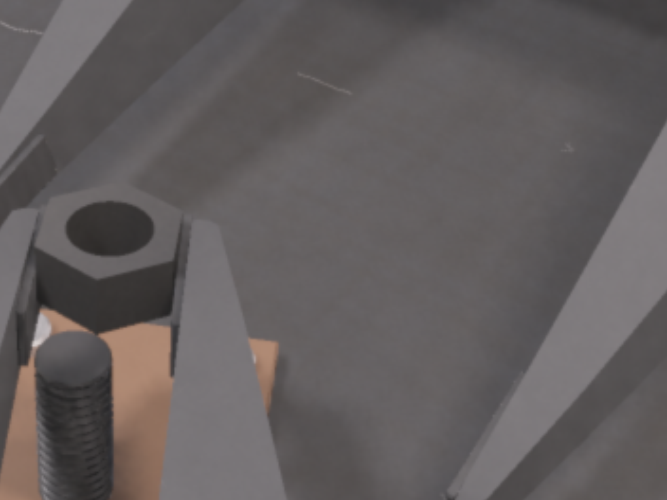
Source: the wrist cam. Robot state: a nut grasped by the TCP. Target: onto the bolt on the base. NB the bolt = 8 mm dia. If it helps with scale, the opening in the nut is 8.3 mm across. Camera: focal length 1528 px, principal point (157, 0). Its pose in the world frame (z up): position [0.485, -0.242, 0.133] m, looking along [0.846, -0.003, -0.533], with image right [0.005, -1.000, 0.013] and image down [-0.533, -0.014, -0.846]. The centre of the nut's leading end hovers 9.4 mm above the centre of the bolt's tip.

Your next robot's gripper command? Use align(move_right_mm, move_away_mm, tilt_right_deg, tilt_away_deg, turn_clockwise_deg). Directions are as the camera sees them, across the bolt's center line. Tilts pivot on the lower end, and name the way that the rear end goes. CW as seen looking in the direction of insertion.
align(-3.6, 0.0, -1, -2, 0)
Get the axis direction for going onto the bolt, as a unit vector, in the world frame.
[0.00, 0.00, -1.00]
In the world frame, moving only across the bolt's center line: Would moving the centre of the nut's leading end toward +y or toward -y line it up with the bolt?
+y
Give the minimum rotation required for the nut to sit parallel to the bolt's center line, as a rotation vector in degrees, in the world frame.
[0, -2, 0]
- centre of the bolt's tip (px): (73, 356)
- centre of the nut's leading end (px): (109, 284)
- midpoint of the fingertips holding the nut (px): (116, 236)
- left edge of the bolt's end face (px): (34, 357)
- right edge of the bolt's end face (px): (112, 355)
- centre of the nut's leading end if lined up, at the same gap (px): (71, 285)
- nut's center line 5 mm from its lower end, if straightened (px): (109, 245)
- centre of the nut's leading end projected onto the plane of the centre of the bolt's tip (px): (109, 355)
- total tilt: 3°
